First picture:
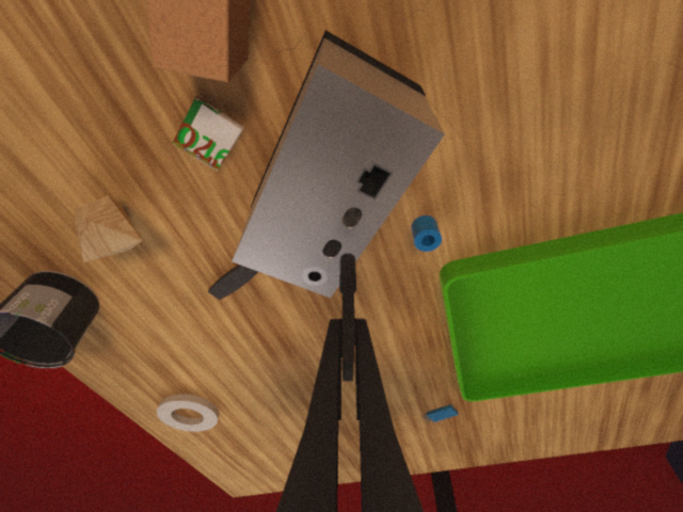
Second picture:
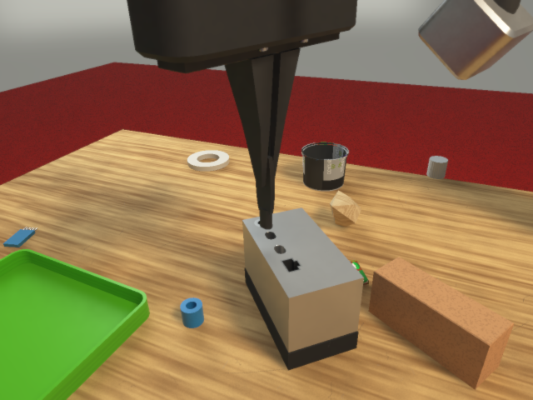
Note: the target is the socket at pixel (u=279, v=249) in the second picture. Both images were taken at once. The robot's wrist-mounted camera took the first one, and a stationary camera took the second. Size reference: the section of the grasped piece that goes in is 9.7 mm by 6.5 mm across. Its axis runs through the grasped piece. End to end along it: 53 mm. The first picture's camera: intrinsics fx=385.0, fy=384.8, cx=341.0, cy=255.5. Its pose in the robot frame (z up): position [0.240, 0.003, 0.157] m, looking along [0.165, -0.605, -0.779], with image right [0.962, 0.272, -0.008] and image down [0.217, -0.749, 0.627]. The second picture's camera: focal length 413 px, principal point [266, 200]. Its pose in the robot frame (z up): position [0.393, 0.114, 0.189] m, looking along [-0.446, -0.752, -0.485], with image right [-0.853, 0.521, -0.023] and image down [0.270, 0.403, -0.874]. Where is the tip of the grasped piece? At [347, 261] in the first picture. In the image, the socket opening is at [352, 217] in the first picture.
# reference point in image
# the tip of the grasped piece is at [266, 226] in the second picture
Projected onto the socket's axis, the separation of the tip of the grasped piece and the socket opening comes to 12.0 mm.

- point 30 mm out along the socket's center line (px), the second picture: [279, 211]
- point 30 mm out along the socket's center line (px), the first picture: [353, 263]
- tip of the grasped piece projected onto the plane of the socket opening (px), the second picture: [266, 240]
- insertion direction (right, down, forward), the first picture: [0.01, -0.63, 0.78]
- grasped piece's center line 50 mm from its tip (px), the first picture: [348, 362]
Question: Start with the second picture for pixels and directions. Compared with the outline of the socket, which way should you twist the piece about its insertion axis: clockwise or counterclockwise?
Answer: Twist it clockwise.
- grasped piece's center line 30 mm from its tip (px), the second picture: [265, 188]
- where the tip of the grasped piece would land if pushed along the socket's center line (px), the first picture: [347, 244]
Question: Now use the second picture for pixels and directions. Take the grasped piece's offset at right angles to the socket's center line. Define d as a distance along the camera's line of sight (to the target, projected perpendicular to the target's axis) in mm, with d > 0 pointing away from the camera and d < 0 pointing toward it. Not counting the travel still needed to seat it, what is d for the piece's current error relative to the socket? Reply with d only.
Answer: 10.8
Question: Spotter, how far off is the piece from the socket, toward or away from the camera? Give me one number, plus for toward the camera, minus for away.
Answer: -10.8 mm
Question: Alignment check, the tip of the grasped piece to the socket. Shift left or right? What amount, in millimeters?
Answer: right, 9.2 mm
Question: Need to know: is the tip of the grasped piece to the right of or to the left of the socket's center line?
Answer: left
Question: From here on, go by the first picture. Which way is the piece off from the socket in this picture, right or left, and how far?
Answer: Left, 2.1 mm
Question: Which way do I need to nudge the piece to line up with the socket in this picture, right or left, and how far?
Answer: Right, 2.1 mm
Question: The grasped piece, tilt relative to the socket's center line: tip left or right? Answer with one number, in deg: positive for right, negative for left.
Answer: 0
